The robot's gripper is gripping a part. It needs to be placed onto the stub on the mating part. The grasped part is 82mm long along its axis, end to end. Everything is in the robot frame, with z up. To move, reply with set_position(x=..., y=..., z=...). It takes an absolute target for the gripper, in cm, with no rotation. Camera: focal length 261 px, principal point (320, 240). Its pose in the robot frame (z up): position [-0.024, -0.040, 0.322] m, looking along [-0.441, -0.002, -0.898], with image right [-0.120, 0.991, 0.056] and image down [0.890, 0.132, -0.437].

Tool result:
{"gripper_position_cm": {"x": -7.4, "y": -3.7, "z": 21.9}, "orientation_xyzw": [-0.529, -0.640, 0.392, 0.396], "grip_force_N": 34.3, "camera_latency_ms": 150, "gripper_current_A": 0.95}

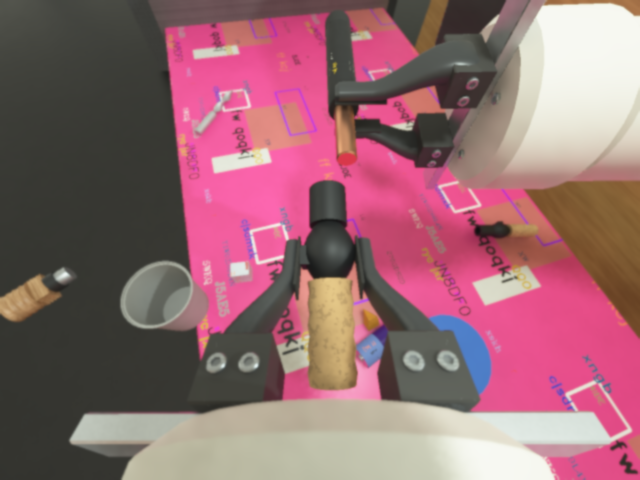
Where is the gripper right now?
{"x": -7.4, "y": -3.7, "z": 21.9}
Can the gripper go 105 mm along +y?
set_position(x=-7.4, y=6.8, z=21.9)
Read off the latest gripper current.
0.95 A
